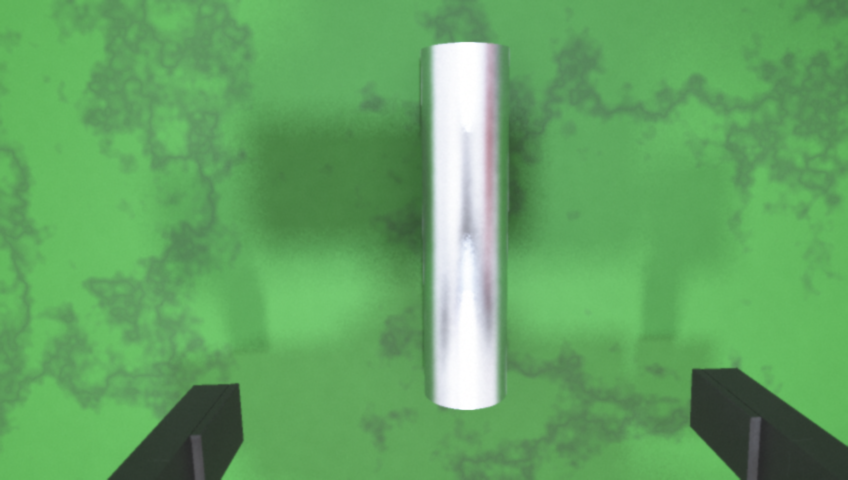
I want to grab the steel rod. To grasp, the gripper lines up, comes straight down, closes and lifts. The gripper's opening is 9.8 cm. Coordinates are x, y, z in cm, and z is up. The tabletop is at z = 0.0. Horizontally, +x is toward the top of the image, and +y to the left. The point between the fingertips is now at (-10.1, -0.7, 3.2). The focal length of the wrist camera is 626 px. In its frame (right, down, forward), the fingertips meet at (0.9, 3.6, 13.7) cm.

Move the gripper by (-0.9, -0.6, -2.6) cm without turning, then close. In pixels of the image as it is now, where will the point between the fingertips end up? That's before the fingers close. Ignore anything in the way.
(480, 394)

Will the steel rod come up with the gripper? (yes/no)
yes

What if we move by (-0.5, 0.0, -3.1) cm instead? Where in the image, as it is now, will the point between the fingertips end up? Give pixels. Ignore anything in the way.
(457, 373)

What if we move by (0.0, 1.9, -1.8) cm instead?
(385, 374)
